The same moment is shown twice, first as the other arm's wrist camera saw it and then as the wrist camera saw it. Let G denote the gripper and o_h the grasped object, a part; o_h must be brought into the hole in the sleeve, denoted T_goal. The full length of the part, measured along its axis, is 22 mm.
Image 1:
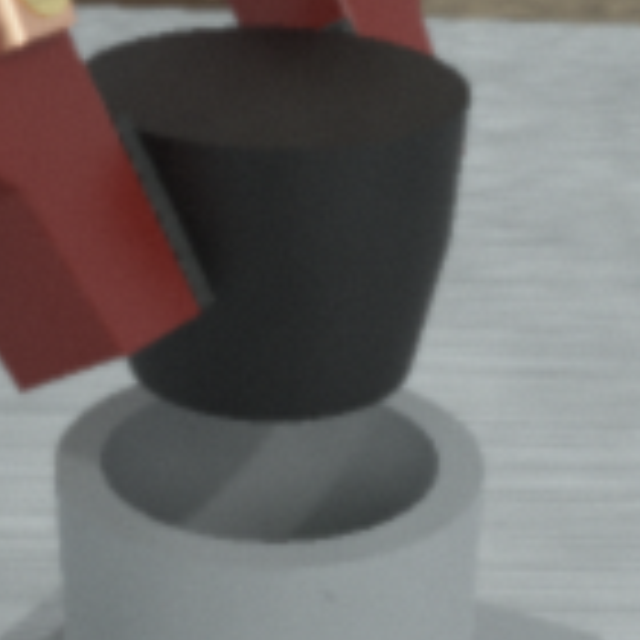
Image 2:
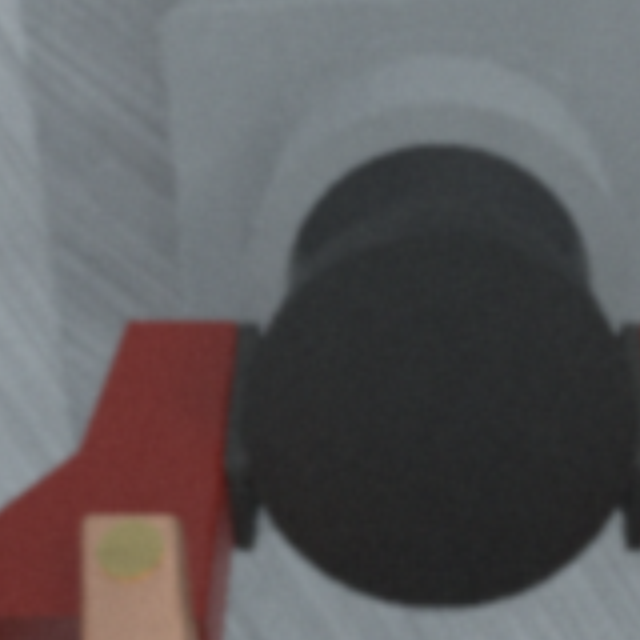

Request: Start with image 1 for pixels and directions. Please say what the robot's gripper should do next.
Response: It's lined up and straight, so slide it straight in.
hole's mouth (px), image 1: (271, 456)
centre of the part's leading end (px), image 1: (270, 357)
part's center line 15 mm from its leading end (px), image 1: (272, 175)
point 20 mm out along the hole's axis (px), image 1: (273, 224)
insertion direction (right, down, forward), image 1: [-0.05, 0.84, 0.54]
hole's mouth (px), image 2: (438, 292)
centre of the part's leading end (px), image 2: (440, 326)
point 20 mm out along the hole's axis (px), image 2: (438, 372)
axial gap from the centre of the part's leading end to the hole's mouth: 8.9 mm
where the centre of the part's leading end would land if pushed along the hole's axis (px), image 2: (440, 293)
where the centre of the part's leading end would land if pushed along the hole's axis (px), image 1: (269, 456)
